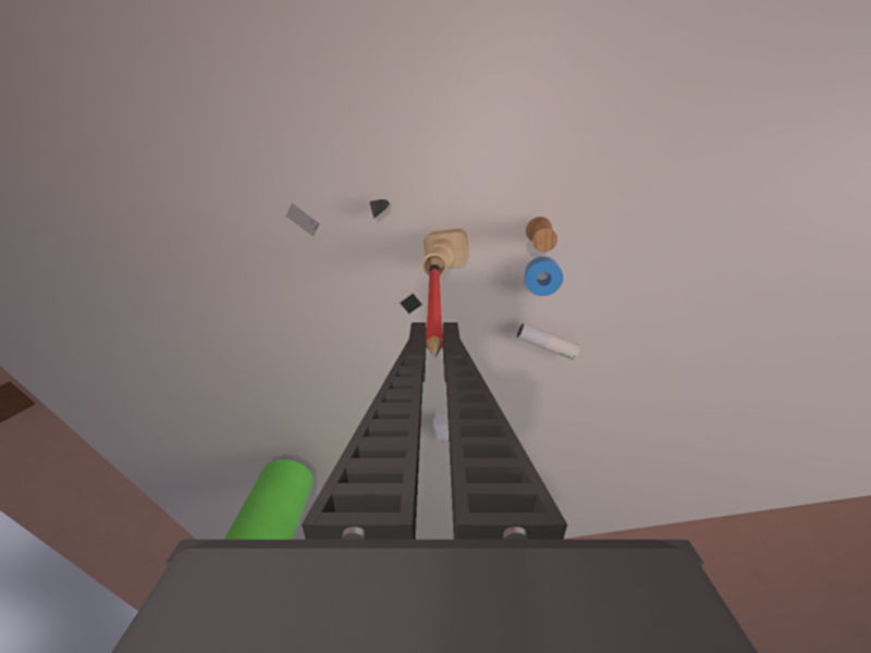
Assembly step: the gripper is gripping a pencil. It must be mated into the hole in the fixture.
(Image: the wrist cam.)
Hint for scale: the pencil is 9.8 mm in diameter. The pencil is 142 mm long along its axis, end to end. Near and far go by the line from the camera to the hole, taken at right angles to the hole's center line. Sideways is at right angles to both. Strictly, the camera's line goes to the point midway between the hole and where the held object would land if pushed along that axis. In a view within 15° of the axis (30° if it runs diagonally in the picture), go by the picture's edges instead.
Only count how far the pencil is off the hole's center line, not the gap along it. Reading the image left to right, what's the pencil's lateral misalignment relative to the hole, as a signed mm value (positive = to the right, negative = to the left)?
+2 mm

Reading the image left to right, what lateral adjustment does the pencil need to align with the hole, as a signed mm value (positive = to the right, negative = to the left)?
-2 mm

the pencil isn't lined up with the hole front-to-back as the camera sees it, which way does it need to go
forward, toward the camera

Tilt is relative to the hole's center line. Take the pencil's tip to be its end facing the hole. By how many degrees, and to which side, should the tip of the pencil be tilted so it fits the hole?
9° to the right

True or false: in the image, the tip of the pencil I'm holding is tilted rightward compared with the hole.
False

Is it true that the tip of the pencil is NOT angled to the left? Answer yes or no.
no
